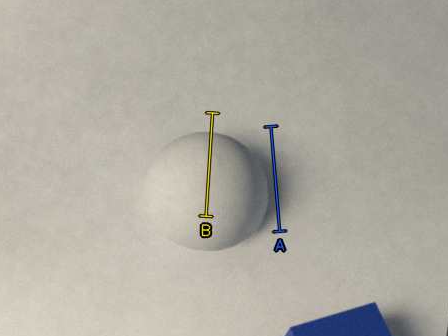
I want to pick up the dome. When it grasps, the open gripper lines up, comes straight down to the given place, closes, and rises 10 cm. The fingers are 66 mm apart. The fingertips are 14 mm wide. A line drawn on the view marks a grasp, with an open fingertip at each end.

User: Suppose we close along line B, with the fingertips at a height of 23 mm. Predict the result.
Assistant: A finger hits the dome on the way in.
